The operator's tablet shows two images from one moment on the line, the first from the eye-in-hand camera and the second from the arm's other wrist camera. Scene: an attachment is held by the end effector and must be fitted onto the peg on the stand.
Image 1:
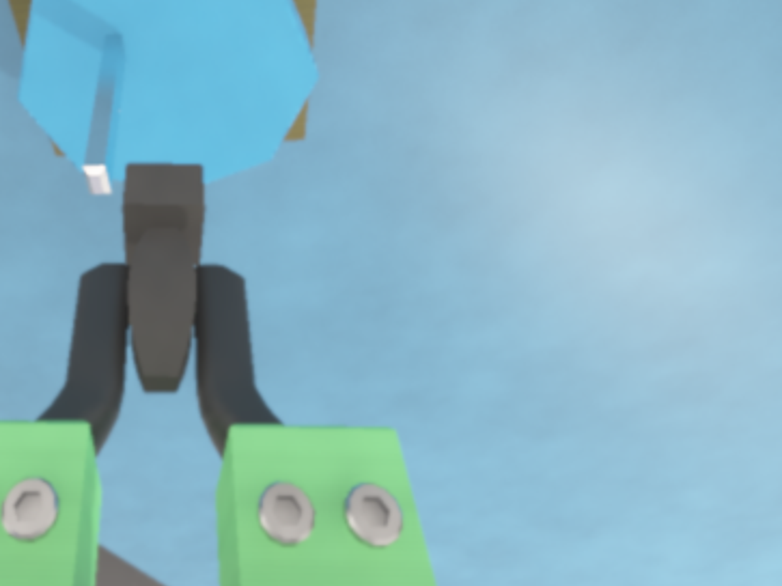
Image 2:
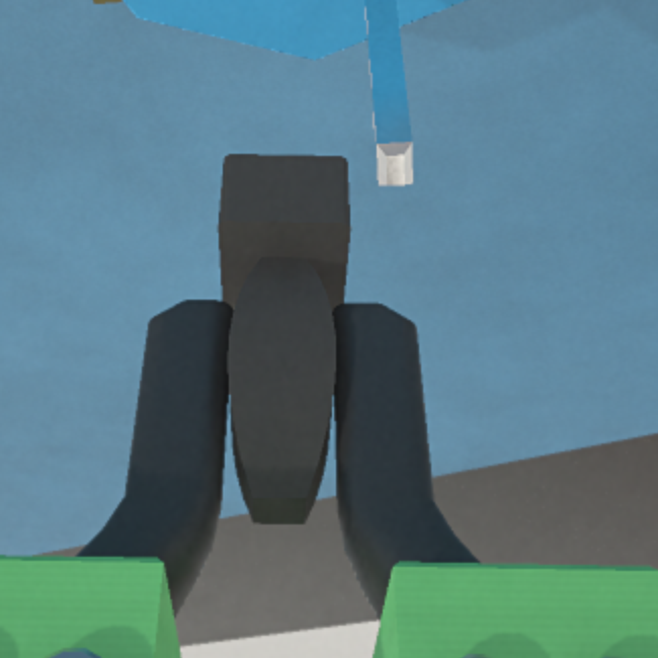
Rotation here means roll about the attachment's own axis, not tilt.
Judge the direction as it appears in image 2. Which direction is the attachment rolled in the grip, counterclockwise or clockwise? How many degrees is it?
0°
